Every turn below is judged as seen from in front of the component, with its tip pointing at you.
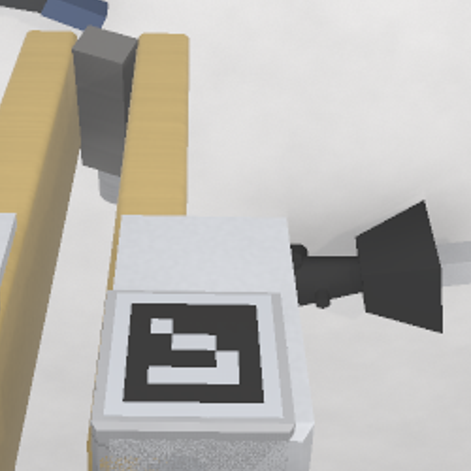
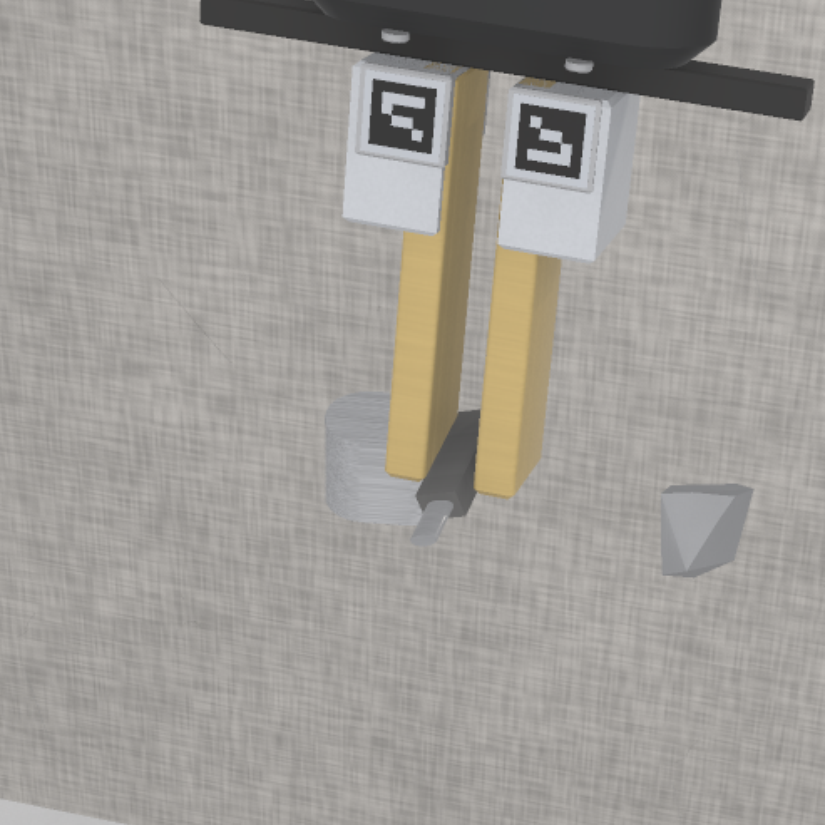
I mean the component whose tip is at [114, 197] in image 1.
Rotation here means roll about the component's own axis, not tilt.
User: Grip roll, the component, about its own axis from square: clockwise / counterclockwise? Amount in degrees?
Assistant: 21° counterclockwise
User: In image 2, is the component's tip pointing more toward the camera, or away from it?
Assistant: Toward
